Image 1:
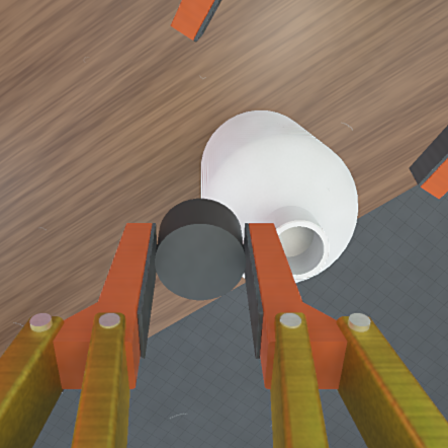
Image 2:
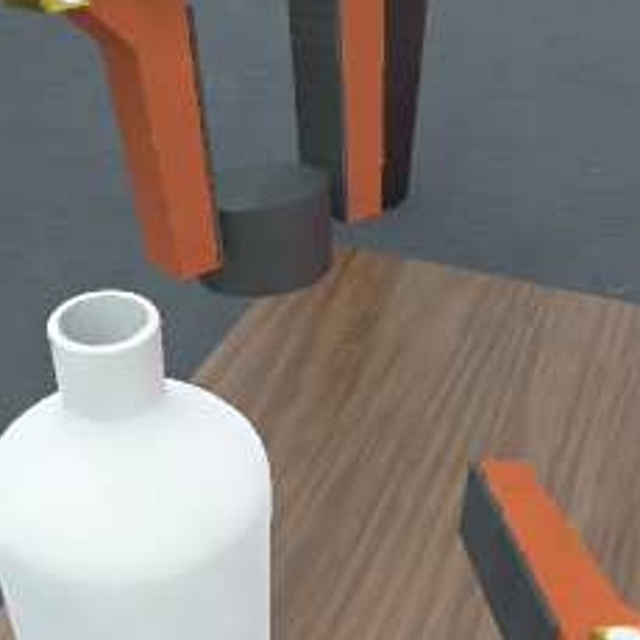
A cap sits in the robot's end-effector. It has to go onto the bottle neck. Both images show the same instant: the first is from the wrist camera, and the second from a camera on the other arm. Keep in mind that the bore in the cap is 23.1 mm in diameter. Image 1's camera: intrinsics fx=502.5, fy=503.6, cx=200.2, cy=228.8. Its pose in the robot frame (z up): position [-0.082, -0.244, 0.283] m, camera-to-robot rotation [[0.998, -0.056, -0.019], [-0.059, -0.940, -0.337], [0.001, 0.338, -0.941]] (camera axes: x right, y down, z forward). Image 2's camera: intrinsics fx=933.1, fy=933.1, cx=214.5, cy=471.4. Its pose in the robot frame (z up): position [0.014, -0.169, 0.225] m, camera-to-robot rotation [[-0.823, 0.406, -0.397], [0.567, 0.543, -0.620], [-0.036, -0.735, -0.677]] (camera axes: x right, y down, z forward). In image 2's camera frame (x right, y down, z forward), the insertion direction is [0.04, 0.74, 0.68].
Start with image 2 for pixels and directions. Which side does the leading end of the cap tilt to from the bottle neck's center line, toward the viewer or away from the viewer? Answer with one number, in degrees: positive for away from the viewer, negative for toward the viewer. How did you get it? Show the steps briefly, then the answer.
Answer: Leading end at [265, 269]
10 mm back along its center line: [260, 221]
If it were straight, that would be at [265, 223]
The difference has a component of 3.7 px away from the viewer
At about 2.51 px/mm, that's 3.7 / 2.51 = 1.5 mm
Its tail end leans asin(1.5 / 10) = 9° that way, so its leading end points toward the viewer
Answer: -9
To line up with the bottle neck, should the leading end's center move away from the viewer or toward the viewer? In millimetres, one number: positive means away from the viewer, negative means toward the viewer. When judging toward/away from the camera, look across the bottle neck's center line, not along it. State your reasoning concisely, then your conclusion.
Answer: Image 2: leading end at [265, 269], bottle neck at [103, 319]
Image 1: leading end at [200, 235], bottle neck at [297, 251]
Let g be the gap along the axis, d the offset away from image 2's camera, and s the offset to the right in image 2
s ≈ 32.6 mm
In image 2 it looks 6.0 mm out along the axis: 0.84 g + 0.54 d - 0.06 s = 6.0
In image 1 it looks -26.4 mm across the axis (right is positive): -0.82 d - 0.57 s = -26.4
Solving: g = 3.3 mm, d = 9.5 mm
Answer: -9.5
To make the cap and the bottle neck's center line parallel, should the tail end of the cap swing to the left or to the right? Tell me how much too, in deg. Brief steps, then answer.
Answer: Leading end at [265, 269]
10 mm back along its center line: [260, 221]
If it were straight, that would be at [265, 223]
The difference has a component of 4.0 px to the left
At about 5.14 px/mm, that's 4.0 / 5.14 = 0.8 mm
Its tail end leans asin(0.8 / 10) = 5° that way, so its leading end points to the right
Answer: Right, 5°
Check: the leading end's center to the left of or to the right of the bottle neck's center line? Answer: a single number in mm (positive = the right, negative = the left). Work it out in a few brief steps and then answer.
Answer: Leading end at [265, 269], bottle neck at [103, 319]
Gap along the axis ≈ 3.3 mm
Pushed straight on, it lands at [265, 283]
Its miss has a component of 163.9 px to the right
Scale that way ≈ 5.02 px/mm
Offset = 163.9 / 5.02 = 32.6 mm
Answer: +32.6
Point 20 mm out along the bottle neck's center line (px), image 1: [309, 276]
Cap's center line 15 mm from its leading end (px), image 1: [200, 260]
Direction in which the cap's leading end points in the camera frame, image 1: [0.00, -0.49, 0.87]
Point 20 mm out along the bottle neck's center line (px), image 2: [90, 226]
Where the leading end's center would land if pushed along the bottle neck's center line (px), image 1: [200, 231]
